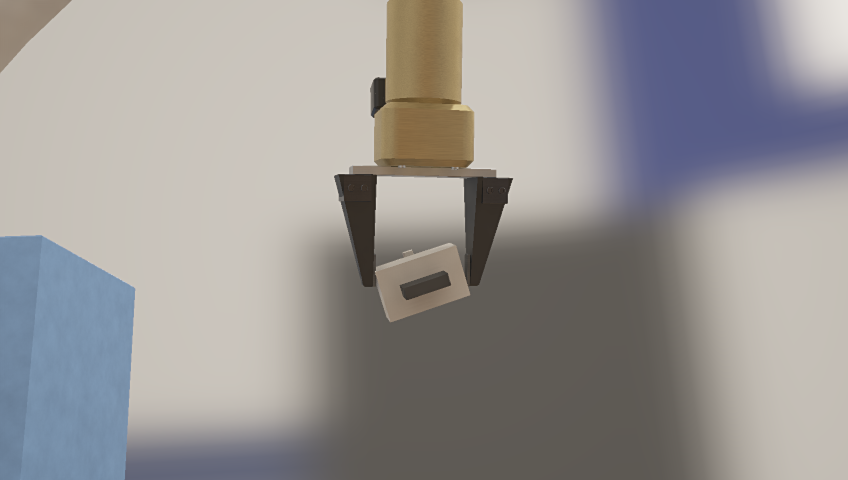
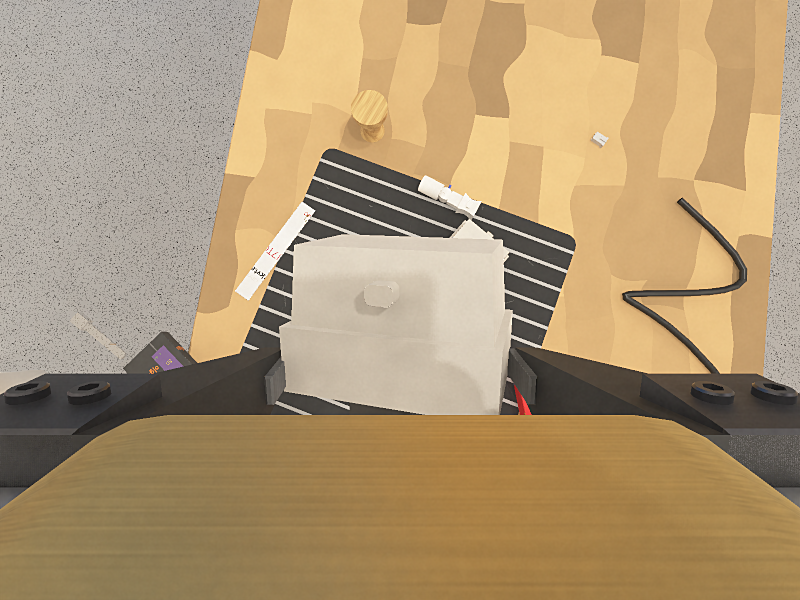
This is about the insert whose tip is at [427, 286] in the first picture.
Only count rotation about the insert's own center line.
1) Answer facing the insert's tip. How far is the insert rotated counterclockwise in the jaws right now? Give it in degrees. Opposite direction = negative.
18
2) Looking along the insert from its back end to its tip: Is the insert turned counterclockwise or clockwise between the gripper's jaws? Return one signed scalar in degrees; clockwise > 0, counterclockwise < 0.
18
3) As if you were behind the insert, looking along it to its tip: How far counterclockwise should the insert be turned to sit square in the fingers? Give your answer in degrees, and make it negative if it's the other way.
18
